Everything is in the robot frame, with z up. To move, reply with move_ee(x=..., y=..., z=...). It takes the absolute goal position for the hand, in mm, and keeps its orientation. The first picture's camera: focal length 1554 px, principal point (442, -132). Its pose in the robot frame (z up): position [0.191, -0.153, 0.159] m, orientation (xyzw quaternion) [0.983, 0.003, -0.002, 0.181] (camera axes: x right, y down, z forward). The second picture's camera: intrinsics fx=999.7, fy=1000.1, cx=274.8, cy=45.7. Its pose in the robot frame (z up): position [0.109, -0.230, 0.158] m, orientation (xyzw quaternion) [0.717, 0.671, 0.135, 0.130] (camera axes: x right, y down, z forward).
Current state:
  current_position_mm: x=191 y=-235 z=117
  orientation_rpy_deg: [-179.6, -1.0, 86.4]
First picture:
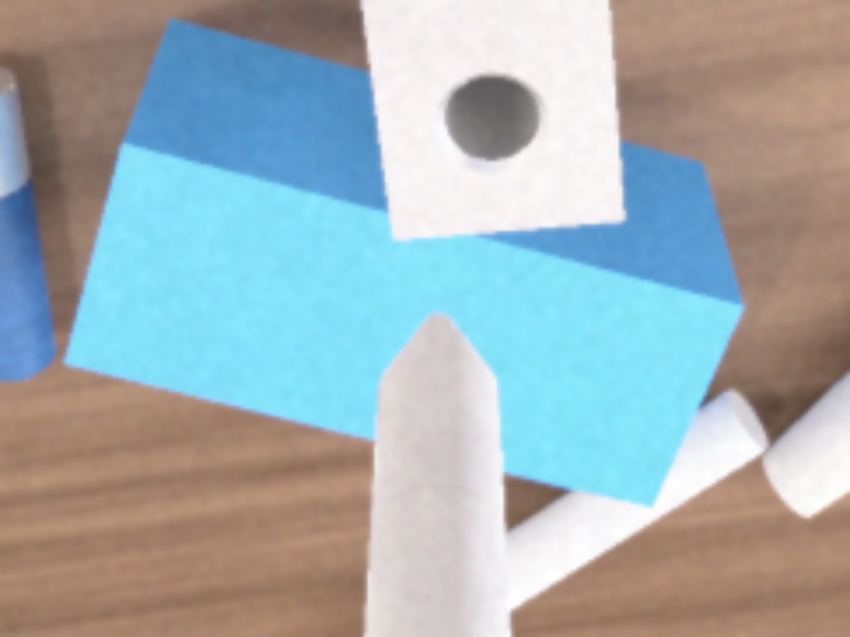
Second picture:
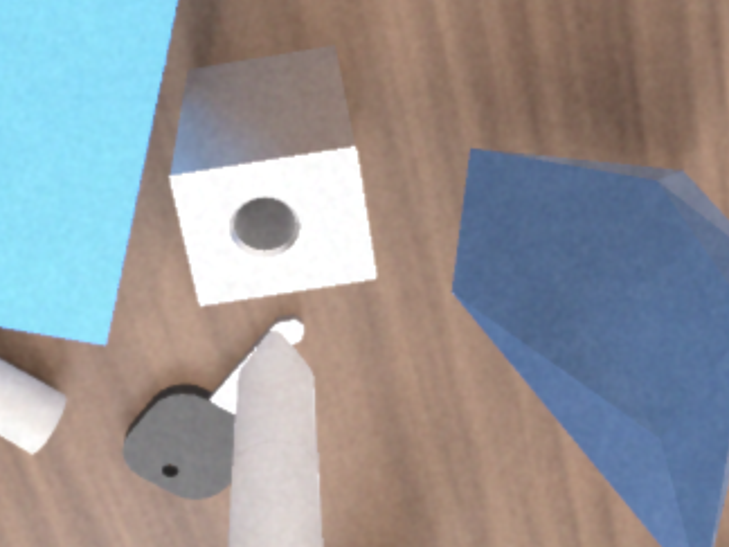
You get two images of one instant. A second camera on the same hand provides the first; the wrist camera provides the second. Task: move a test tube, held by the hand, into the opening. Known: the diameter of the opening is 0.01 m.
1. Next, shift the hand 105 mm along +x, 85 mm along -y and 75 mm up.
move_ee(x=296, y=-320, z=192)
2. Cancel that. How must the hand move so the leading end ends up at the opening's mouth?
move_ee(x=196, y=-236, z=82)
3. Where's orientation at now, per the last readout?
[-179.6, -1.0, 86.4]
